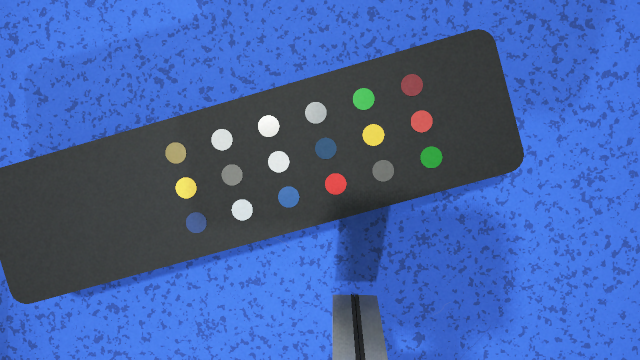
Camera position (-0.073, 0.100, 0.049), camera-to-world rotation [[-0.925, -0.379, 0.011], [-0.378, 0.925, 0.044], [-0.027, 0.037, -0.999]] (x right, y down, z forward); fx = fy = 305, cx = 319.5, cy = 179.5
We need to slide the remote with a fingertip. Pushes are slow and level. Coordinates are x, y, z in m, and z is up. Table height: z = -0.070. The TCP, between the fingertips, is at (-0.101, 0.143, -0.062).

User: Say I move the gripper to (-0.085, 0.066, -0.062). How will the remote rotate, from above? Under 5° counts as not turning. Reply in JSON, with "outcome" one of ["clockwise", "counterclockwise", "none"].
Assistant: {"outcome": "counterclockwise"}
